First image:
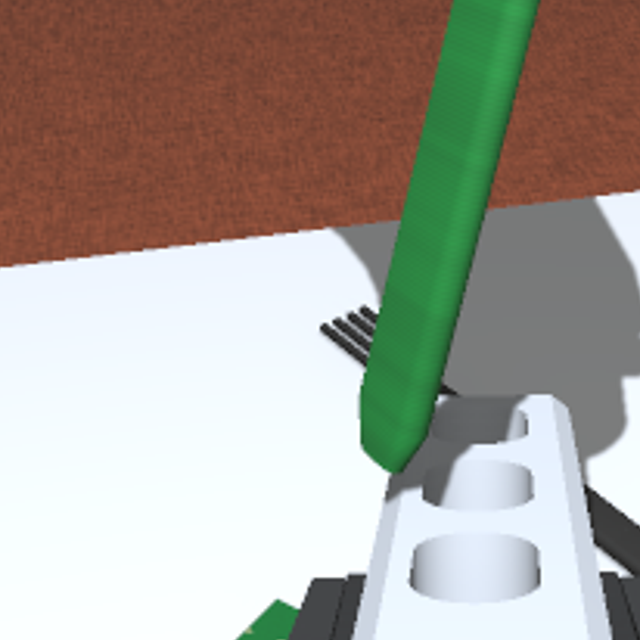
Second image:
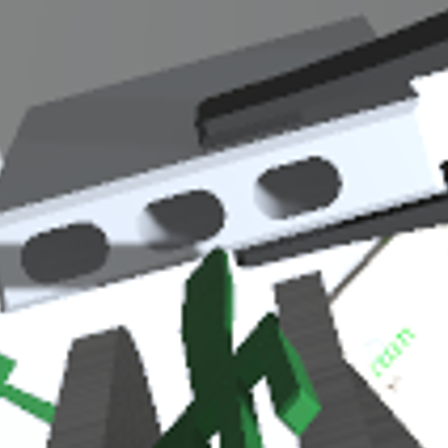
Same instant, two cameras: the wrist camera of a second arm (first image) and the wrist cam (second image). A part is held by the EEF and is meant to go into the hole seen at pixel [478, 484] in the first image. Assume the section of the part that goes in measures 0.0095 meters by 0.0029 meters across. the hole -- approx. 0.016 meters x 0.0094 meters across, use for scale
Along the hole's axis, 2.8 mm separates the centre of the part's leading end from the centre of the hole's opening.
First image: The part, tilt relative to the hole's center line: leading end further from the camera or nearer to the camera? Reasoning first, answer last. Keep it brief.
If it were straight, the part would be seen about 75° from end-on
It's seen about 71° from end-on
Its rear end leans 75 - 71 = 4° nearer to the camera, so its leading end points further from the camera
=> further

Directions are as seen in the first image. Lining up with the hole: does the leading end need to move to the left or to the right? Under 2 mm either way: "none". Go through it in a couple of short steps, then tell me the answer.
Leading end at (381, 460), hole at (478, 484)
Gap along the axis ≈ 2.8 mm
Pushed straight in, it lands at (382, 491)
Its miss has a component of 95.7 px to the left
Scale that way ≈ 11.72 px/mm
Offset = 95.7 / 11.72 = 8.2 mm
=> right

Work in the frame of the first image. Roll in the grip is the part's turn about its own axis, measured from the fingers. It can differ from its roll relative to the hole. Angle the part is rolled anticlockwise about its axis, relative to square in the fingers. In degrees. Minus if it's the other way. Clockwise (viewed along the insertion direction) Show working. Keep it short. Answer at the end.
Across its leading end, its midline runs from (372, 459) to (390, 460)
Square in the fingers, that would run from (371, 457) to (391, 462)
So it's rolled about 32° anticlockwise
=> 32

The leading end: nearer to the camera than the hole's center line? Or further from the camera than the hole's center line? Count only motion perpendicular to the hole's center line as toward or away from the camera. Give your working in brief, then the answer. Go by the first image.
The first image: leading end at (381, 460), hole at (478, 484)
The second image: leading end at (205, 267), hole at (181, 220)
Let g be the gap along the axis, d the offset away from the first image's camera, and s the offset to the right in the first image
s ≈ -8.2 mm
In the first image it looks 2.0 mm out along the axis: 0.96 g + 0.28 d + 0.01 s = 2.0
In the second image it looks 4.4 mm across the axis (right is positive): -0.95 d - 0.32 s = 4.4
Solving: g = 2.7 mm, d = -1.9 mm
=> nearer

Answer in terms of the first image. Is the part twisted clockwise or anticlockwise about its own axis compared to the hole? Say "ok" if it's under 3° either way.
anticlockwise

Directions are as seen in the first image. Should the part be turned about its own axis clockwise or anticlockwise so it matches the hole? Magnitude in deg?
31° clockwise

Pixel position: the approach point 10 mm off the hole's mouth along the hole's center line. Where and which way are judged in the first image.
(477, 369)

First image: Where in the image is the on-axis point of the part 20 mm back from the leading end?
(438, 230)

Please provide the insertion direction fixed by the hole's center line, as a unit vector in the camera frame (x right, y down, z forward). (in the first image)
[0.01, 0.95, 0.30]

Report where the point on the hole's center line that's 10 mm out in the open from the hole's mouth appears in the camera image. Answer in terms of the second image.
(180, 241)

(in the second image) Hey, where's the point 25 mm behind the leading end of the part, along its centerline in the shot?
(206, 284)

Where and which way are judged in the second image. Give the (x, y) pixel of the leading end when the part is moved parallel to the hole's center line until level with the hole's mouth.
(205, 261)
